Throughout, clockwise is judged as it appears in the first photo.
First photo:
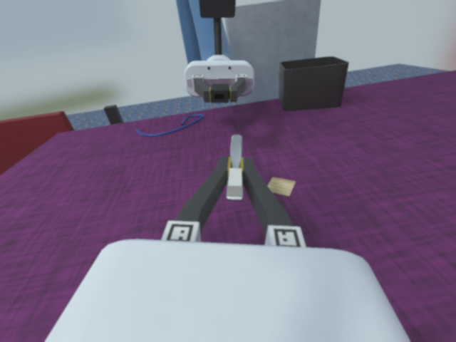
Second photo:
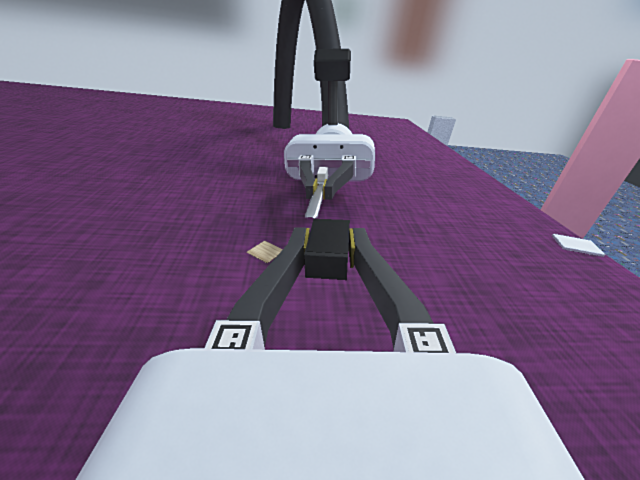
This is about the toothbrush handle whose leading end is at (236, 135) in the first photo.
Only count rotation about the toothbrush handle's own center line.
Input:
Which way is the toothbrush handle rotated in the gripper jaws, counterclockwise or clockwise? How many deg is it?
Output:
0°

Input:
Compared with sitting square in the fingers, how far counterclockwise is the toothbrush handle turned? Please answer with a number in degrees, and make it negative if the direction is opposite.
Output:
0

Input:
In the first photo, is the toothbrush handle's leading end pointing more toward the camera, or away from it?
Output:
away
